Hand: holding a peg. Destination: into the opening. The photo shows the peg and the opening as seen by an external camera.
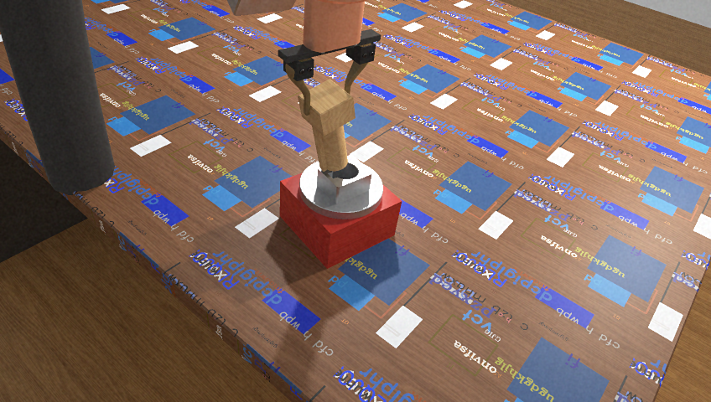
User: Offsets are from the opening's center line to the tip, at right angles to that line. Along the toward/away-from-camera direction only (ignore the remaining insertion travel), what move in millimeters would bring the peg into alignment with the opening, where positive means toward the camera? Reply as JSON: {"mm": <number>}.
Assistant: {"mm": 5}
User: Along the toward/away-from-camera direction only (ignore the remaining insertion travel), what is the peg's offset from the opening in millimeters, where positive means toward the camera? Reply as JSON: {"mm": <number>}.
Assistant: {"mm": -5}
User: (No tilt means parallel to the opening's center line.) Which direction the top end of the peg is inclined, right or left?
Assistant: It is inclined to the left.
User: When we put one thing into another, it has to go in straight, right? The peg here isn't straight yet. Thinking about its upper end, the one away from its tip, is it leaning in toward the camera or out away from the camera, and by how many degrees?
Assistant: In toward the camera, 10 degrees.
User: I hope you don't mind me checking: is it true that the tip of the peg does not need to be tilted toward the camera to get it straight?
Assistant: No
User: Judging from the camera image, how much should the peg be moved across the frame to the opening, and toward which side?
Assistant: 11 mm toward the right
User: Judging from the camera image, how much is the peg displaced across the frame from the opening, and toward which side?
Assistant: 11 mm toward the left
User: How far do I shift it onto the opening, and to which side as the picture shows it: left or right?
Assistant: 11 mm to the right
